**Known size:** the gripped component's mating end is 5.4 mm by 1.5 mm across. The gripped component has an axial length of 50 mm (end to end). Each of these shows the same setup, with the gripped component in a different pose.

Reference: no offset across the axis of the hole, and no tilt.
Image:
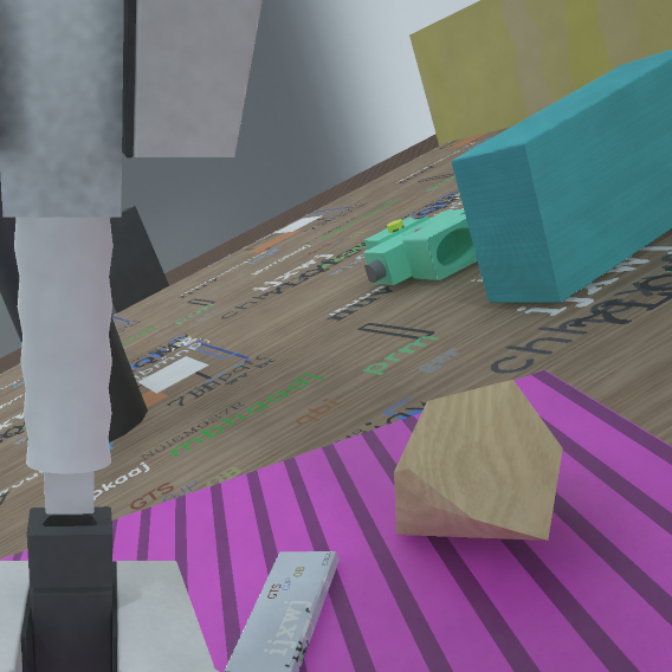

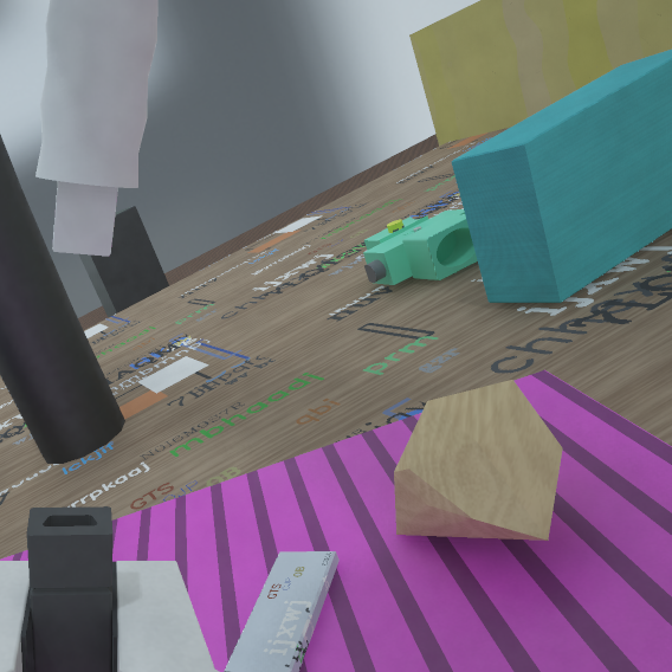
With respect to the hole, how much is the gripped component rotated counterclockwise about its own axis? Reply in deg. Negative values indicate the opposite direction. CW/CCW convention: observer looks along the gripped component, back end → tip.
8
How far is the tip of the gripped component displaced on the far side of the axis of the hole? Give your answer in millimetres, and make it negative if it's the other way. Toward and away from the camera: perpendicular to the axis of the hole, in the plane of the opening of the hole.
-1
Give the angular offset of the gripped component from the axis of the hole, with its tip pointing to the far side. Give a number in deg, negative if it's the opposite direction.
0

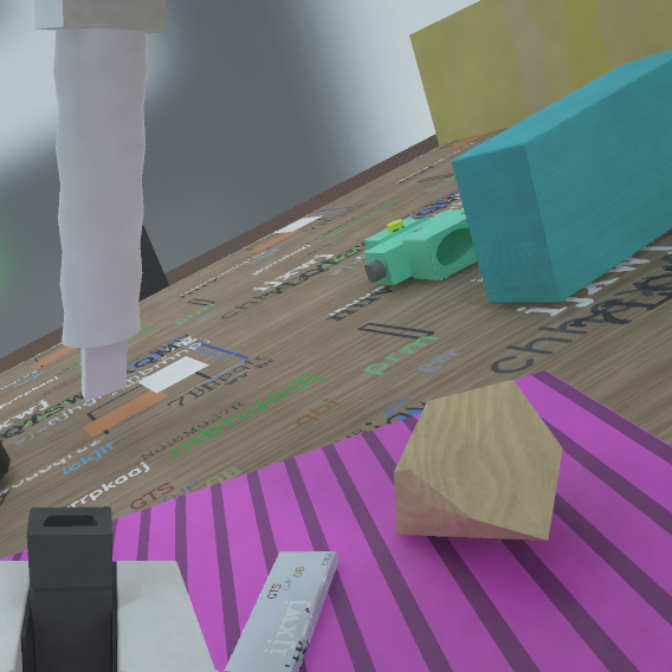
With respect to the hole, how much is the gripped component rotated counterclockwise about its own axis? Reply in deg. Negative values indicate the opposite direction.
38
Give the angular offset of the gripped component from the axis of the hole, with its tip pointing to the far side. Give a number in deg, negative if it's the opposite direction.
2

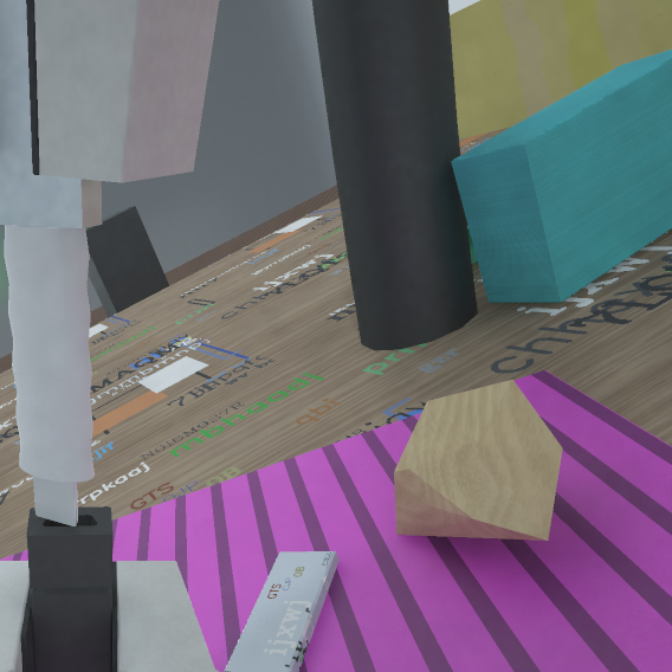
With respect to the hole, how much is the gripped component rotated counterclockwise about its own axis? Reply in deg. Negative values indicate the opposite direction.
-30
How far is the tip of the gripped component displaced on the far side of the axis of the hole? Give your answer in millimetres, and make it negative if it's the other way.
0
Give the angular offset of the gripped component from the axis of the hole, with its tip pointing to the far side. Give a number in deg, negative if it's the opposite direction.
-3

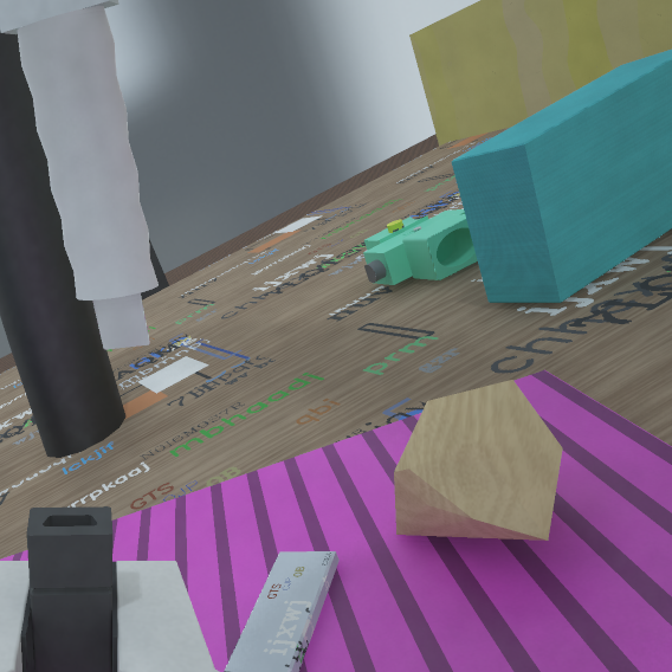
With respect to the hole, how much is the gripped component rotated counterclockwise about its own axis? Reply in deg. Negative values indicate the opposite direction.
-17
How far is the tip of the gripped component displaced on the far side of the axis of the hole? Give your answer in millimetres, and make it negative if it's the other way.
7
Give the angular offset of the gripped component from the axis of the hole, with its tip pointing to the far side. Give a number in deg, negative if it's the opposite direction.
0

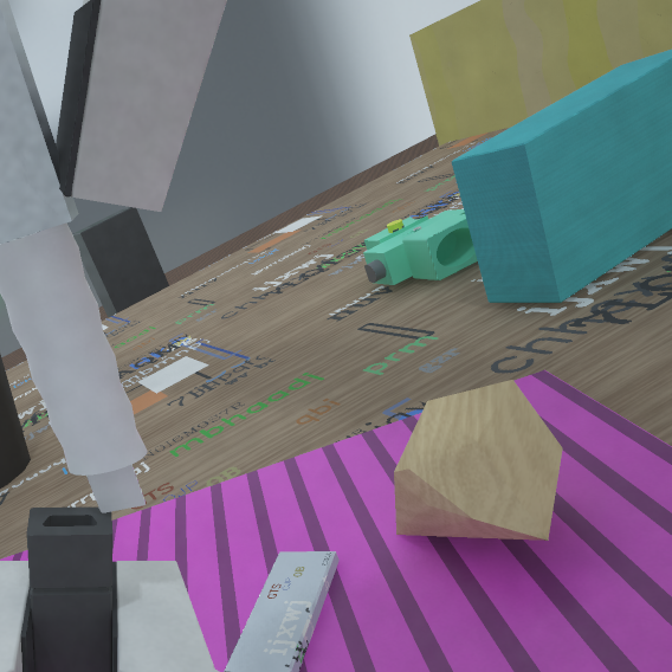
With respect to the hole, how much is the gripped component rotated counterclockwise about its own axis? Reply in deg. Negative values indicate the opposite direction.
-10
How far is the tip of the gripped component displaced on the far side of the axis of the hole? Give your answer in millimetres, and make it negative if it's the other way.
2
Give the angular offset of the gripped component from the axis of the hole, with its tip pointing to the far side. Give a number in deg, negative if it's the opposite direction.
0

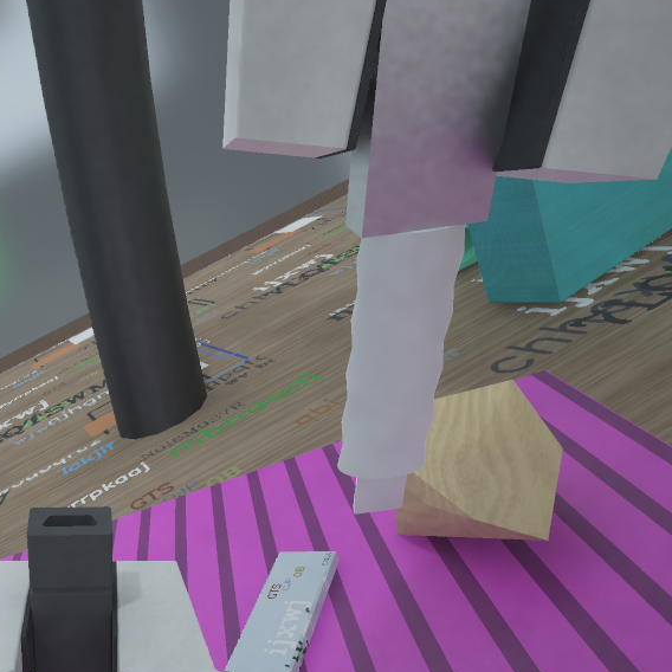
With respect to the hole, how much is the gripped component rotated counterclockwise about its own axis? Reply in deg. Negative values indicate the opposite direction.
1
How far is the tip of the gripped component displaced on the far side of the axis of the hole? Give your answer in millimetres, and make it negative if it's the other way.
7
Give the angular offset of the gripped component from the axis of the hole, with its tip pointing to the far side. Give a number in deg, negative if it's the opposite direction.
9

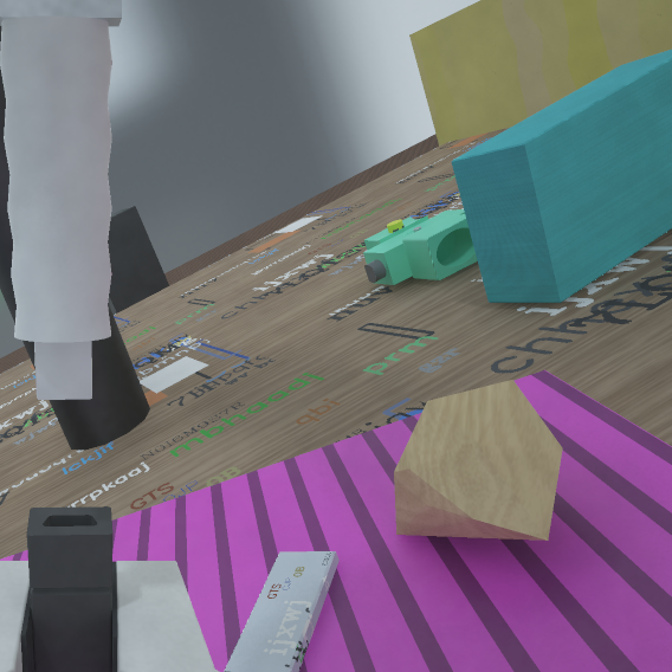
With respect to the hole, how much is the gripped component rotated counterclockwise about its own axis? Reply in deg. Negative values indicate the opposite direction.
1
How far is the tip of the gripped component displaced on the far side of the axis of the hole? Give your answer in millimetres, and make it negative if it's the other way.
-3
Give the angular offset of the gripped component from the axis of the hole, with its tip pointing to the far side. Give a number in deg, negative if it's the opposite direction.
-3
